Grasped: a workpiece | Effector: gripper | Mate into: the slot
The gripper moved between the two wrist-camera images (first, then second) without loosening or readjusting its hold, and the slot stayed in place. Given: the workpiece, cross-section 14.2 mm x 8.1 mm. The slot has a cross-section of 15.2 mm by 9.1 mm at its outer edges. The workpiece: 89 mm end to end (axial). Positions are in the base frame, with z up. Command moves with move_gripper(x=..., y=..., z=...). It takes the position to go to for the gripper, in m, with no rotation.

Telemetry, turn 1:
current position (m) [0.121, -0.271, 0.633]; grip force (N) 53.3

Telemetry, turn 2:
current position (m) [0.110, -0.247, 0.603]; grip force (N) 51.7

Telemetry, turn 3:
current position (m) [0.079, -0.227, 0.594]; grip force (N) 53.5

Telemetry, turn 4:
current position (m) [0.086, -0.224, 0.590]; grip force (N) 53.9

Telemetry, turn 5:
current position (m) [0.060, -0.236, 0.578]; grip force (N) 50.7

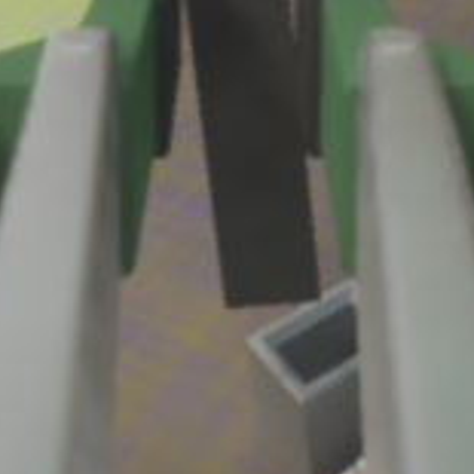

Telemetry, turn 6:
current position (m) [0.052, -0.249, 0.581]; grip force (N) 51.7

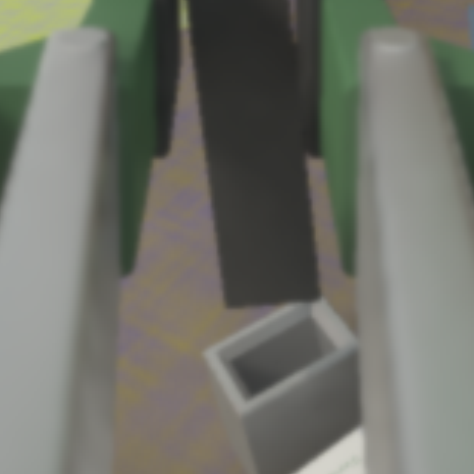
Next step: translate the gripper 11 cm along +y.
move_gripper(x=0.052, y=-0.139, z=0.581)

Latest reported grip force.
51.7 N
